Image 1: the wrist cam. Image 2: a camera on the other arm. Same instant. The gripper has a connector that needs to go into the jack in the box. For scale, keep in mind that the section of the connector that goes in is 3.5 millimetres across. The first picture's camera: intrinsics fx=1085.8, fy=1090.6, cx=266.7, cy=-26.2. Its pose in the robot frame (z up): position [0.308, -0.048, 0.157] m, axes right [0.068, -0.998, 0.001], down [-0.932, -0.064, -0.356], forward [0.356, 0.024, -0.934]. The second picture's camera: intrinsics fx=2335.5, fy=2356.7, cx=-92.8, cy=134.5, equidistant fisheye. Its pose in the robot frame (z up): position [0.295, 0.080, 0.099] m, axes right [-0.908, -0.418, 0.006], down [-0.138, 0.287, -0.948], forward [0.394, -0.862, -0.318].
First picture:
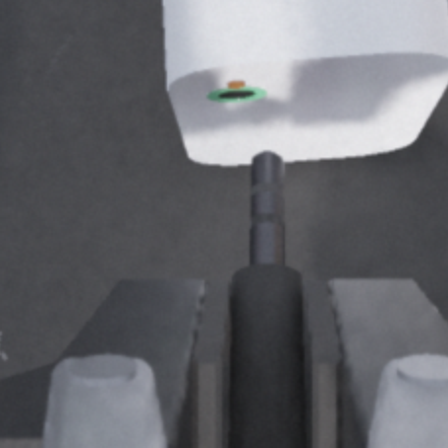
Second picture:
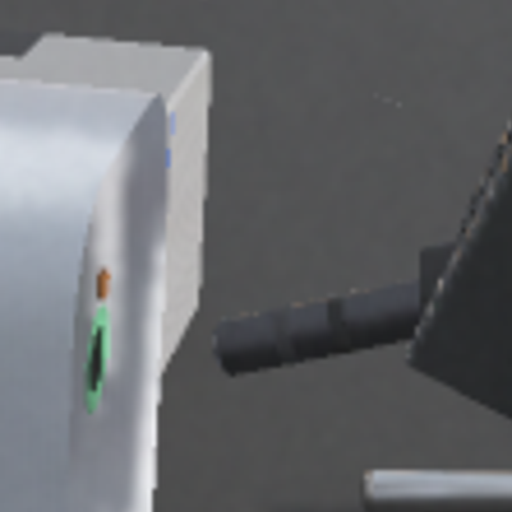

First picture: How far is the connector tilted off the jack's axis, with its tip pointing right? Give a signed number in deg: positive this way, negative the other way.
4
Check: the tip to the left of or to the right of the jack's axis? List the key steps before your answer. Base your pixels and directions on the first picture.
Tip at (267, 156), jack at (237, 94)
Gap along the axis ≈ 7.1 mm
Pushed straight in, it lands at (262, 91)
Its miss has a component of 25.3 px right
Scale that way ≈ 9.16 px/mm
Offset = 25.3 / 9.16 = 2.8 mm
Answer: Right
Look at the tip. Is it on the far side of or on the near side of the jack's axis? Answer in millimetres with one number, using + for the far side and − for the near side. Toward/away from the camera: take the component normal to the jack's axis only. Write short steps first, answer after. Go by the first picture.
The first picture: tip at (267, 156), jack at (237, 94)
The second picture: tip at (218, 349), jack at (96, 359)
Let g be the gap along the axis, d the offset away from the first picture's camera, and s the offset to the right in the first picture
s ≈ 2.8 mm
In the first picture it looks 6.8 mm out along the axis: 0.97 g + 0.25 d = 6.8
In the second picture it looks -1.4 mm across the axis (down is positive): 0.91 d - 0.42 s = -1.4
Solving: g = 7.1 mm, d = -0.2 mm
Answer: -0.2
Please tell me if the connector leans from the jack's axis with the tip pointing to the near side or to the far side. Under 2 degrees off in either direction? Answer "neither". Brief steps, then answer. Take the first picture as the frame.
If it were straight, the connector would be seen about 79° from end-on
It's seen about 58° from end-on
Its back end leans 79 - 58 = 21° to the near side, so its tip points to the far side
Answer: Far side
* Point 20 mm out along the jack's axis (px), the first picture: (250, 284)
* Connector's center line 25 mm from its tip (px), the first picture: (267, 392)
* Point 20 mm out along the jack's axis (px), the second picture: (423, 396)
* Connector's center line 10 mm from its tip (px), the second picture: (373, 317)
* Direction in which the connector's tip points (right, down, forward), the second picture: [-0.88, 0.22, 0.42]
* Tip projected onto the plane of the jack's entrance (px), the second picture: (106, 336)
